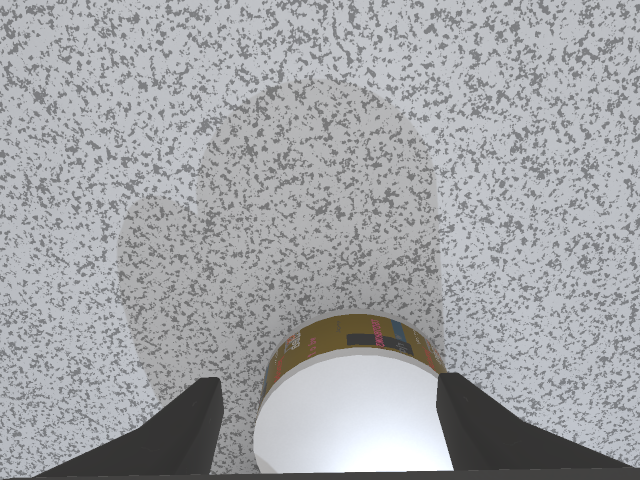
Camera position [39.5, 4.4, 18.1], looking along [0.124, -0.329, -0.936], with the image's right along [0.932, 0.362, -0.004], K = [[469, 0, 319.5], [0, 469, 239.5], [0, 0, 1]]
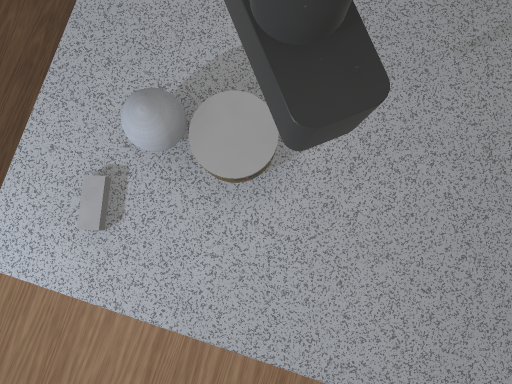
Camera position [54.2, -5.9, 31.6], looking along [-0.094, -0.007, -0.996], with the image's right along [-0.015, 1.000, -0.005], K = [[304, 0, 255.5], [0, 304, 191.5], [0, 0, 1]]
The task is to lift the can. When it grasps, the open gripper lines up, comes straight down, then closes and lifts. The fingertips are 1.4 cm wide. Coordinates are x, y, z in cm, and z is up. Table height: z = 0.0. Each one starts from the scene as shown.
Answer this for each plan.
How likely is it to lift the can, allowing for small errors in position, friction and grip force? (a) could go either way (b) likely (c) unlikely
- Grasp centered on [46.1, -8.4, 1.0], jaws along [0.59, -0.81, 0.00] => c
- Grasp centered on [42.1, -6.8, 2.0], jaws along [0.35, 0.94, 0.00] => c
